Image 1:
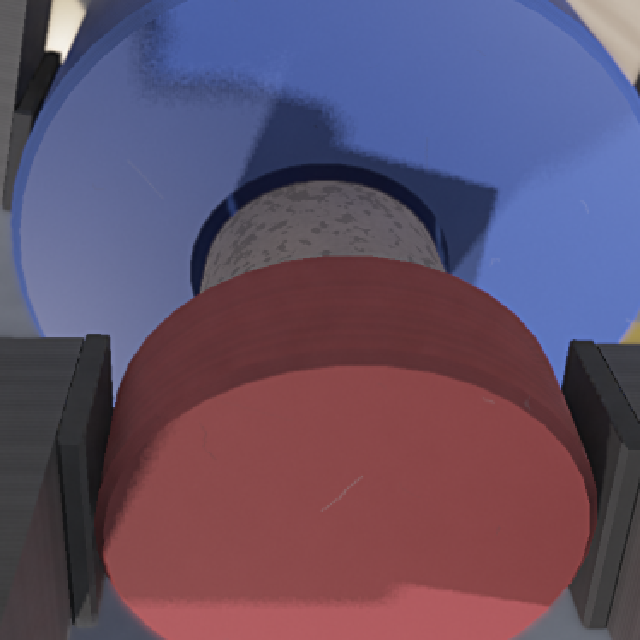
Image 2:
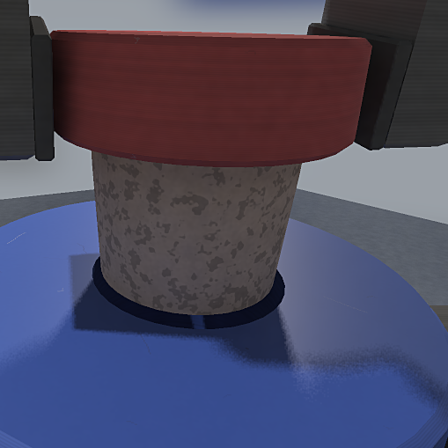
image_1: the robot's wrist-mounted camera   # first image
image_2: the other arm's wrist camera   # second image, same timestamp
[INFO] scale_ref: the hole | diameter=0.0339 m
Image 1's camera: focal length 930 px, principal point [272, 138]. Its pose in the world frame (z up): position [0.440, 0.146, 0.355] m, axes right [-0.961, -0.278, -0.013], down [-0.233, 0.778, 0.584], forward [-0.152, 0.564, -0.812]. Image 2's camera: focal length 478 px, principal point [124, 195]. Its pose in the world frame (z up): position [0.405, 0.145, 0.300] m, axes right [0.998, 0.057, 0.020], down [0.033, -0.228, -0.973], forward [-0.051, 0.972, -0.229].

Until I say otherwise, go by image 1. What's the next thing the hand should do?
It's lined up and straight, so guide it straight in.
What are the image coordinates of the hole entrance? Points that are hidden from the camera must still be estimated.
[319, 274]
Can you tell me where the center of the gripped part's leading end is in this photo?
[321, 280]
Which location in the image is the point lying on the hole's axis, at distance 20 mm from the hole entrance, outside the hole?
[329, 384]
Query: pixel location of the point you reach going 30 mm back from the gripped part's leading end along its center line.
[338, 464]
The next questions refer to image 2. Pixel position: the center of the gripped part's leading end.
[185, 266]
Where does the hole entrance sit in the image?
[186, 272]
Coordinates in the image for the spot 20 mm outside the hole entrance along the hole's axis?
[194, 165]
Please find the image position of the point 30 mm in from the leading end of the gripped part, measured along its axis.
[197, 97]
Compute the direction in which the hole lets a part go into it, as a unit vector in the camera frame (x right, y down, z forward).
[-0.02, 0.94, 0.34]
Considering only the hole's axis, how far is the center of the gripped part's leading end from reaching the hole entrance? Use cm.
0.1 cm
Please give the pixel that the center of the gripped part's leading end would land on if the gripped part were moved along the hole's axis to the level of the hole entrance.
[185, 272]
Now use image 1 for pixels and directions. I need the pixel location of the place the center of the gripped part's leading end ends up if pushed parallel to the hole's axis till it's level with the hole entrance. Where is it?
[321, 274]
